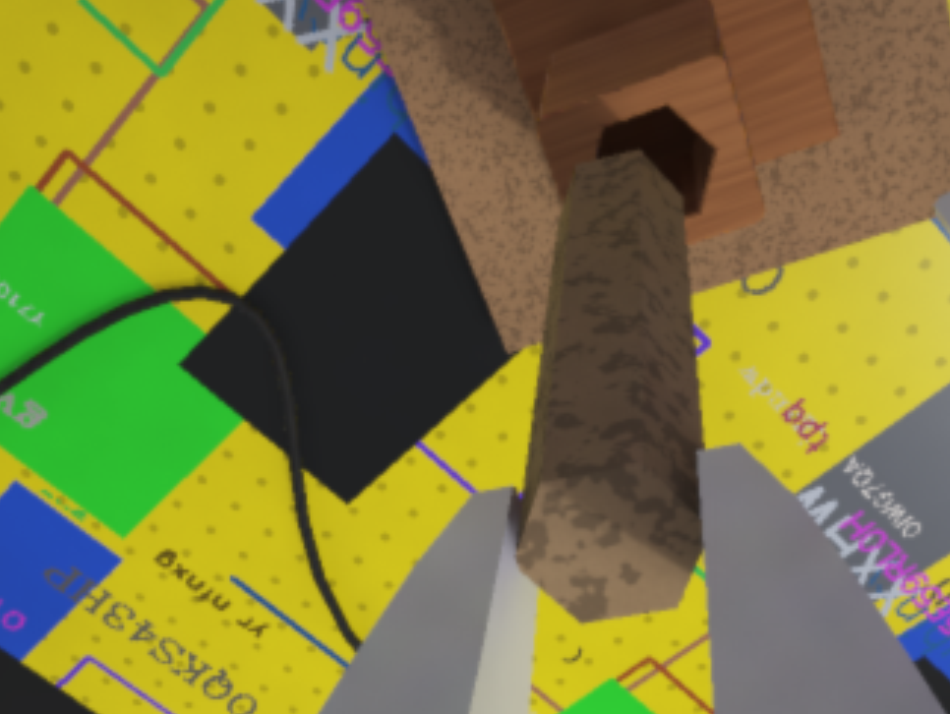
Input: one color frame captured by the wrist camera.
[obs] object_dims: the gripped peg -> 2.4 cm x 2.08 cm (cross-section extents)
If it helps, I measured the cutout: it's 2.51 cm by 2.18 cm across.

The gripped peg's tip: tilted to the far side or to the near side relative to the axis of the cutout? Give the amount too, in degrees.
0°

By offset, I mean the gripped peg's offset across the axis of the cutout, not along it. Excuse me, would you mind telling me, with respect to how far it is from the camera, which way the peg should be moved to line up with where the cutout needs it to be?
Nearer the camera

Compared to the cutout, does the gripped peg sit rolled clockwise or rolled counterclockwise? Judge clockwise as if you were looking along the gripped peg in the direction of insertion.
clockwise

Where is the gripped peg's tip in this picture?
(619, 210)

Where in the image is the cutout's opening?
(651, 171)

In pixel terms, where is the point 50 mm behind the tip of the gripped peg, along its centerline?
(616, 322)

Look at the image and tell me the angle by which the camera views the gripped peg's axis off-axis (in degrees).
20°

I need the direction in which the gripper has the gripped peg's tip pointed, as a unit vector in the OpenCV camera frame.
[0.08, -0.59, 0.80]

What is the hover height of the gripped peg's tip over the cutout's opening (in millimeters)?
12.1 mm

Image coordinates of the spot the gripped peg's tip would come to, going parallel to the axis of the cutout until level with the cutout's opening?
(619, 189)
